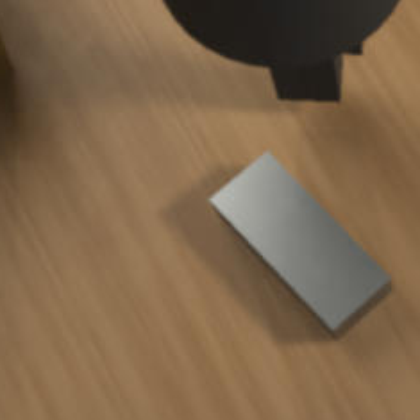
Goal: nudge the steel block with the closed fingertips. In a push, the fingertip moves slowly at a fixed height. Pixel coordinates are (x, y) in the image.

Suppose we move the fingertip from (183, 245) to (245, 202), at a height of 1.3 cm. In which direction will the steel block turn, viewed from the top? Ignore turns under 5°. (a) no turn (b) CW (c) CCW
b
